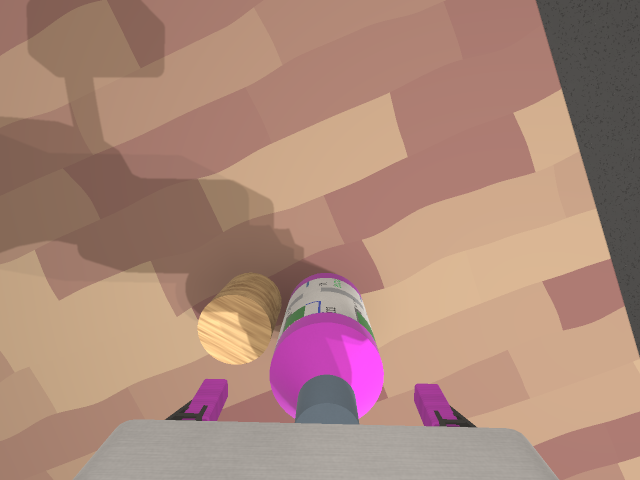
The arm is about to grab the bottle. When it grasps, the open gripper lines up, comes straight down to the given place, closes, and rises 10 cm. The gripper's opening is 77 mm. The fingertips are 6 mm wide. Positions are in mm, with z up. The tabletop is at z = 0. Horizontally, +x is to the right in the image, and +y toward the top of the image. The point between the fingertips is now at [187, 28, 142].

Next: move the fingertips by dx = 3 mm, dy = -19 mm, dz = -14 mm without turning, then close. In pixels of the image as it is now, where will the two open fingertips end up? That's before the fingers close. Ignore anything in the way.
[243, 407] and [410, 411]

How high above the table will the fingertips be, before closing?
128 mm

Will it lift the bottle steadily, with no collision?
Yes.

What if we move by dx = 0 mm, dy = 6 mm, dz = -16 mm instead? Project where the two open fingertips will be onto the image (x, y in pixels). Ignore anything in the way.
[237, 355] and [405, 359]

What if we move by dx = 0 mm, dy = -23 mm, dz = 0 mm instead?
[230, 437] and [411, 441]

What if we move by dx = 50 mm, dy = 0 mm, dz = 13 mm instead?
[350, 408] and [555, 413]

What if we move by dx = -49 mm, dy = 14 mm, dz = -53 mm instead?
[165, 309] and [303, 312]

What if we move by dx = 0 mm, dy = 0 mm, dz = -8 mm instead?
[233, 375] and [409, 379]

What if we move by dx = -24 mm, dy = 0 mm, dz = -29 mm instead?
[195, 353] and [350, 356]
